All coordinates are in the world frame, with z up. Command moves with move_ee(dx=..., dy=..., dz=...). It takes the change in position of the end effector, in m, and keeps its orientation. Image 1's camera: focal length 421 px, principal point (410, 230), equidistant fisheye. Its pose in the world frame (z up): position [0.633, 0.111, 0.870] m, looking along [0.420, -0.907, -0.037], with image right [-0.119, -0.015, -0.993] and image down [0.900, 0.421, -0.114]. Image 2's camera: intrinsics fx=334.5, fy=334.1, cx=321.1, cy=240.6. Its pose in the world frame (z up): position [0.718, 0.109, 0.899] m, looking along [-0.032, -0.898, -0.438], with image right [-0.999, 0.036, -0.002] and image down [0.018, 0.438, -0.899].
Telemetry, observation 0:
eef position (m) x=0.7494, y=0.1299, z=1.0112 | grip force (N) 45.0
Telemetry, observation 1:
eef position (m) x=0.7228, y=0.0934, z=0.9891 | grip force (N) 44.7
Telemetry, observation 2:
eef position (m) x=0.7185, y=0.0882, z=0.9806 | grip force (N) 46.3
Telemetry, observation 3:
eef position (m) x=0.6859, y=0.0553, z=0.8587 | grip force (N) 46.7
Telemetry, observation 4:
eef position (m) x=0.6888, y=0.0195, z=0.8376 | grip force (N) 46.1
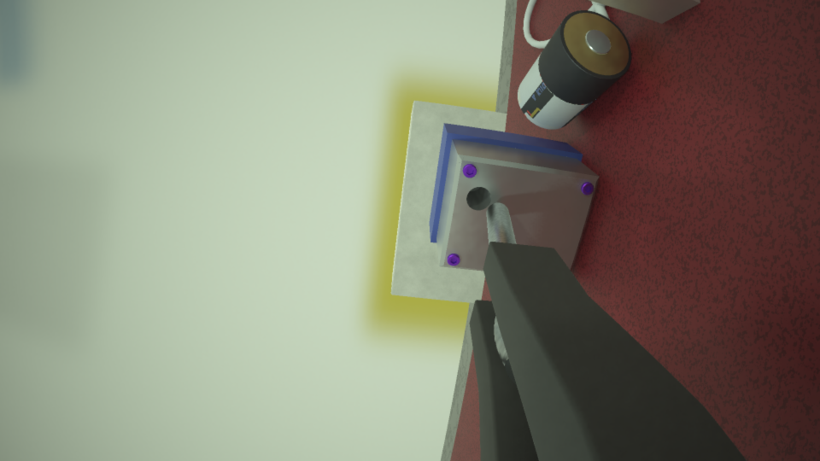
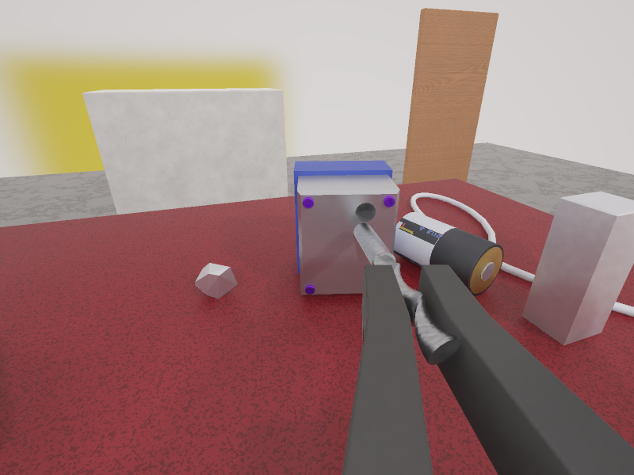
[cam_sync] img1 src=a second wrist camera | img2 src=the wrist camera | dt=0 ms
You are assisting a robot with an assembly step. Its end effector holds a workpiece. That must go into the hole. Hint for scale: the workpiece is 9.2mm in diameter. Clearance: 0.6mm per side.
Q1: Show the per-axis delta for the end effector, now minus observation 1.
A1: x=-0.0340, y=-0.0739, z=-0.1515
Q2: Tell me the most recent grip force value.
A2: 46.1 N
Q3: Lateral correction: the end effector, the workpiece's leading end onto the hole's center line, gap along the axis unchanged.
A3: move_ee(dx=-0.0023, dy=0.0000, dz=0.0071)
